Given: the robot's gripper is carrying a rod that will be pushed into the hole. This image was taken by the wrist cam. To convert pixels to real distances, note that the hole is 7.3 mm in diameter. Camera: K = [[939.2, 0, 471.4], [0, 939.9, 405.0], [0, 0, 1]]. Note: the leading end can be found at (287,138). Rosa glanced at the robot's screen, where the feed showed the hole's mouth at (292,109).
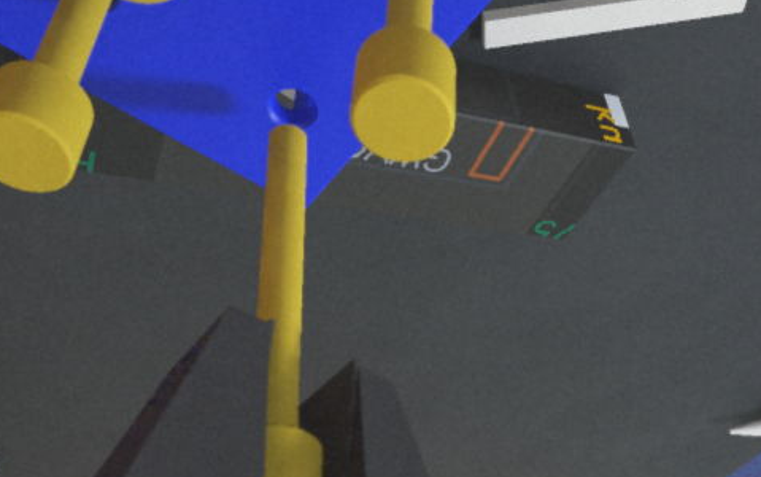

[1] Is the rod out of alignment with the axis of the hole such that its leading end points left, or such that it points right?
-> Left

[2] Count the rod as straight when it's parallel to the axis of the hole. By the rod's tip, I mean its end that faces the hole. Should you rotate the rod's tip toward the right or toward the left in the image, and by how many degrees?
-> Toward the right, 5°

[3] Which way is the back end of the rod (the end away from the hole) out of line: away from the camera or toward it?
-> Away from the camera

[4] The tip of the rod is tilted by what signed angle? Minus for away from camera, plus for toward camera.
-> +3°
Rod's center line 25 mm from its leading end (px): (282,253)
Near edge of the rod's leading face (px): (290,124)
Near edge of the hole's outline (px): (295,92)
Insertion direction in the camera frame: [0.00, -0.81, 0.58]
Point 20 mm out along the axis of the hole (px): (278,188)
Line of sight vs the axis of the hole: 38°
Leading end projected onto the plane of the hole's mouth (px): (293,109)
